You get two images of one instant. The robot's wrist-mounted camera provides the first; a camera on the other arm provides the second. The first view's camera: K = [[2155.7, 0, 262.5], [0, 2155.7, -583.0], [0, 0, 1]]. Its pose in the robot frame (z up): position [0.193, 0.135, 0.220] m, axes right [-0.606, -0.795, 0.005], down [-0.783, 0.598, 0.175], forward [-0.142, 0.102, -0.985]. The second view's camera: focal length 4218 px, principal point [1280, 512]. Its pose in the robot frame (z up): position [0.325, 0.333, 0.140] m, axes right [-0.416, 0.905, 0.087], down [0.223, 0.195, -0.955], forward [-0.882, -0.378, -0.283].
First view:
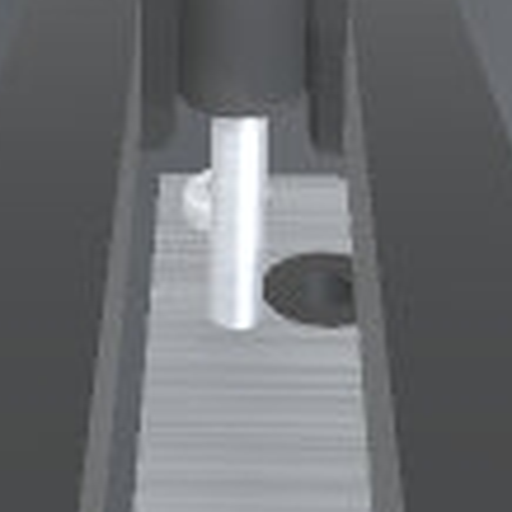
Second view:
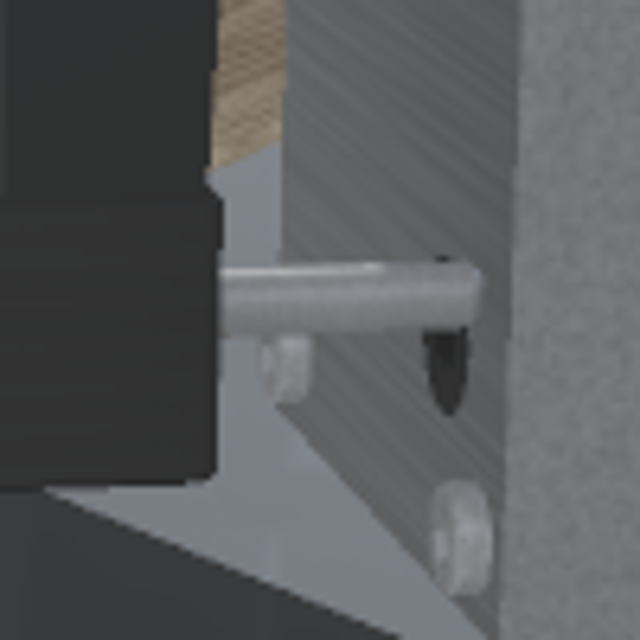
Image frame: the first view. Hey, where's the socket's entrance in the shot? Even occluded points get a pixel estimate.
[326, 289]
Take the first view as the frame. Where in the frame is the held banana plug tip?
[235, 320]
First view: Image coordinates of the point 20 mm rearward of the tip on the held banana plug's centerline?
[242, 62]
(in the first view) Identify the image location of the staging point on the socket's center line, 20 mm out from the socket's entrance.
[334, 39]
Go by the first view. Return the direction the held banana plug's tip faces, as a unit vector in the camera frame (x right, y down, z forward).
[-0.03, 0.99, 0.17]
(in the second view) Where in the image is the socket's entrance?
[446, 336]
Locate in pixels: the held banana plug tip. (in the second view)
[477, 293]
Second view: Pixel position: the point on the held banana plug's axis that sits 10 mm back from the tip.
[310, 300]
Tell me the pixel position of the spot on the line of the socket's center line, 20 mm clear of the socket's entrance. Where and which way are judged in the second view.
[114, 347]
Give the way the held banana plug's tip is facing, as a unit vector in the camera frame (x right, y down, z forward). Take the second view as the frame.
[0.89, -0.06, 0.45]
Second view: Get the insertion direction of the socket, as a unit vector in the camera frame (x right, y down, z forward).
[0.89, -0.05, 0.45]
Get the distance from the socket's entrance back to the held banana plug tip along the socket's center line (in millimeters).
0.2 mm
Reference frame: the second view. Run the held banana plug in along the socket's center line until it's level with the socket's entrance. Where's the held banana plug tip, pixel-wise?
[480, 293]
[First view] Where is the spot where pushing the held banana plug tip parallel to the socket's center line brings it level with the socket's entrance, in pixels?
[235, 322]
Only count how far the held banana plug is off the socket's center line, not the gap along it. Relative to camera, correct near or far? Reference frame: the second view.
Far
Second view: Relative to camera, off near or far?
Near
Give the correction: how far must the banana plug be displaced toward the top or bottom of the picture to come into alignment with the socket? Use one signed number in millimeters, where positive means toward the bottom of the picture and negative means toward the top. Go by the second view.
+2.5 mm
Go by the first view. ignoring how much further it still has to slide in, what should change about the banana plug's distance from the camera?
make it farther
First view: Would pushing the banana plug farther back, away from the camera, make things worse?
No
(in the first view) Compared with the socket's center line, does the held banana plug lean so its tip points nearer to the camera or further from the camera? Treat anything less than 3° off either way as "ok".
ok
